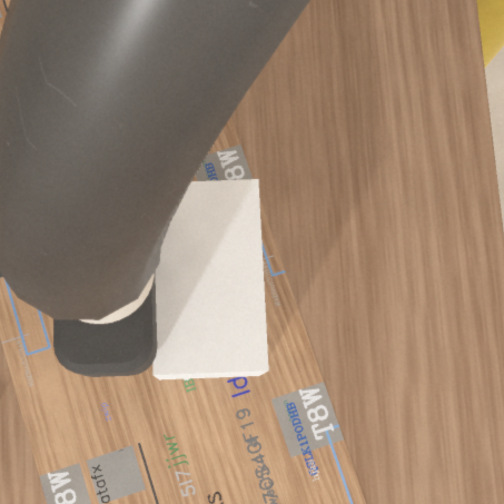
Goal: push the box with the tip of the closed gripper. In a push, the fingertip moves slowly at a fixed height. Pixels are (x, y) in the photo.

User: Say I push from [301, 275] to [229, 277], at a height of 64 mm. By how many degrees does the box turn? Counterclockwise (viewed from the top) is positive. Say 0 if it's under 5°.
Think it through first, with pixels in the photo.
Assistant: In the photo, it goes mostly left.
The center of mass is at [206, 284]. Projected to the push's height, it's at [206, 278].
The push's line passes through the center of mass.
Pushing left, through the center of mass, slides it with almost no turn.
Answer: 0
